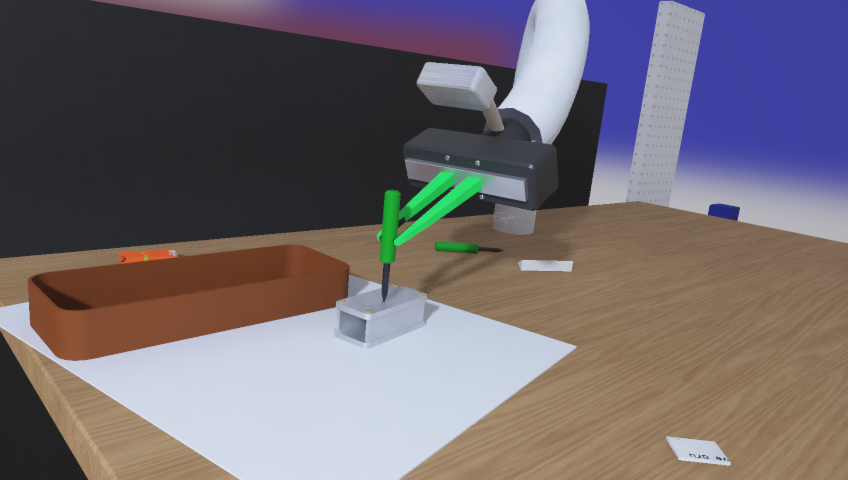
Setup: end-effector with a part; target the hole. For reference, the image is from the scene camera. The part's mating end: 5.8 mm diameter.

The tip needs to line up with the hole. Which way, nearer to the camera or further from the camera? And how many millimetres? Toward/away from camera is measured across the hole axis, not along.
Can't tell exactly from this view: somewhere between 3.0 mm nearer and 9.0 mm further. I'd look again from closer, or from another side.
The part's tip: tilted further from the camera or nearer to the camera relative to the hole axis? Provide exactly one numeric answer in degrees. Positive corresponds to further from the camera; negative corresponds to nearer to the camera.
0
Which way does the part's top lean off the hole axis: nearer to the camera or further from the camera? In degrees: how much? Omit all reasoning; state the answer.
0°
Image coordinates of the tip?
(383, 302)
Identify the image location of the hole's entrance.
(383, 302)
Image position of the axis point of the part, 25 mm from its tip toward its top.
(386, 274)
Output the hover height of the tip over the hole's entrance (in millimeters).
0.2 mm
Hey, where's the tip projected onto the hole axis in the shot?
(383, 302)
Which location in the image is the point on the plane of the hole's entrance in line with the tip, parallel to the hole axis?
(383, 302)
